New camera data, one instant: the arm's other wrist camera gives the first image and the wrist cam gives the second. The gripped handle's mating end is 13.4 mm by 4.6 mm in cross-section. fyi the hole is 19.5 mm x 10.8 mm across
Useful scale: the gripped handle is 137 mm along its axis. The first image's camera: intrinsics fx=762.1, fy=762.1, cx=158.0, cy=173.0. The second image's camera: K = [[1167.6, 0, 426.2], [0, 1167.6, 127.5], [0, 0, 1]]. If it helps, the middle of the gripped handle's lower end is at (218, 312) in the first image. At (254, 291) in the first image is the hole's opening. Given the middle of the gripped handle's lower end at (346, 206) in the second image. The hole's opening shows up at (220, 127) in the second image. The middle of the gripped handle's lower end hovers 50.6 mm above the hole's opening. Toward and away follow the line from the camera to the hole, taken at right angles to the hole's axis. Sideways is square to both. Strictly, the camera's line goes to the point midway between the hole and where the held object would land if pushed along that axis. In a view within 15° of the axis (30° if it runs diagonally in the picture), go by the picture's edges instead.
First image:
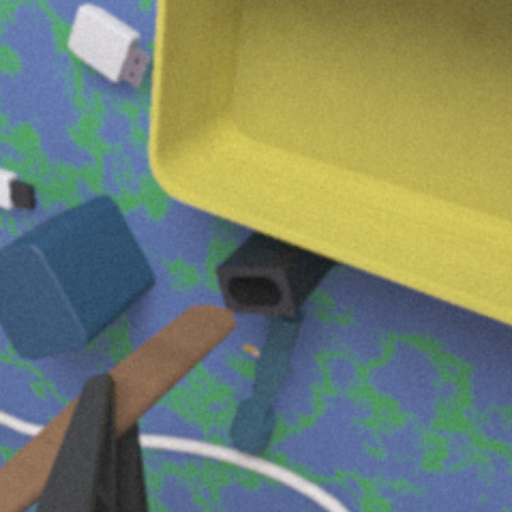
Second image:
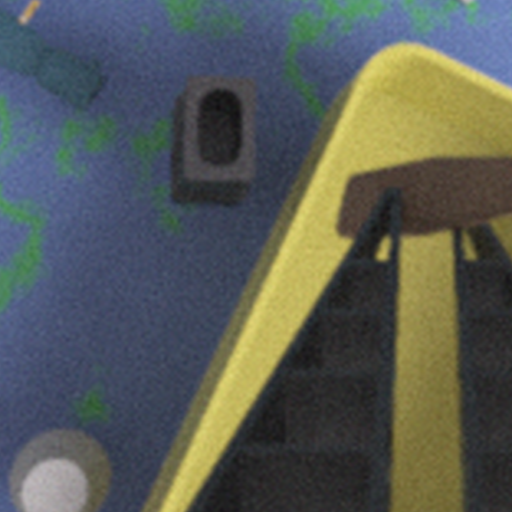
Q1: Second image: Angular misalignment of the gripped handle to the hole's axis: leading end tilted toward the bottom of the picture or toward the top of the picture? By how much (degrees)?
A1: up, 3°
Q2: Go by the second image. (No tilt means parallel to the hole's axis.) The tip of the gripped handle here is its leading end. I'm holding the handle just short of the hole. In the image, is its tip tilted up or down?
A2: Up
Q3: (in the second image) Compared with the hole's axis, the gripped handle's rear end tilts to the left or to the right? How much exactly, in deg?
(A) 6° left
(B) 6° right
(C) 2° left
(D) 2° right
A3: B
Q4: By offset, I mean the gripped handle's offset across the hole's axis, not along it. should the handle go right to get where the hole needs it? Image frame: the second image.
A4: no
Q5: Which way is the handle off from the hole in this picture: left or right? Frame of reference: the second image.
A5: right
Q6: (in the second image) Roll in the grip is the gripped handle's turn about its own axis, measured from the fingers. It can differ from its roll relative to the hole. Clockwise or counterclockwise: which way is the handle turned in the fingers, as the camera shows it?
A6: clockwise
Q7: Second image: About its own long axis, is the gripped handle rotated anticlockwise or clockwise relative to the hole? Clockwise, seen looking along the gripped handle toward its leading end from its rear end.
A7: clockwise
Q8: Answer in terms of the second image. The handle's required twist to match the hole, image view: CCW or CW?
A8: CCW
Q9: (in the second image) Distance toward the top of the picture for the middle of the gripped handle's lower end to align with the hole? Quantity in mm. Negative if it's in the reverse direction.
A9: 23
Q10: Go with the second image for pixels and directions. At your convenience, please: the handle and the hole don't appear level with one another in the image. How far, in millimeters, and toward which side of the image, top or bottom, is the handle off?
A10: Toward the bottom, 23 mm
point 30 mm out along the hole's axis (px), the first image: (207, 341)
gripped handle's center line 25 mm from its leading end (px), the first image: (164, 358)
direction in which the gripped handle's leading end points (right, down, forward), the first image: [0.53, -0.26, 0.80]
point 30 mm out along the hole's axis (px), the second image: (229, 107)
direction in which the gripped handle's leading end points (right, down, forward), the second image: [-0.34, 0.10, 0.94]
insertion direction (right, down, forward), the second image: [-0.24, 0.15, 0.96]
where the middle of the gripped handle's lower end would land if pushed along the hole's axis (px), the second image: (310, 224)
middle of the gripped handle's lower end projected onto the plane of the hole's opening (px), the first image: (302, 224)
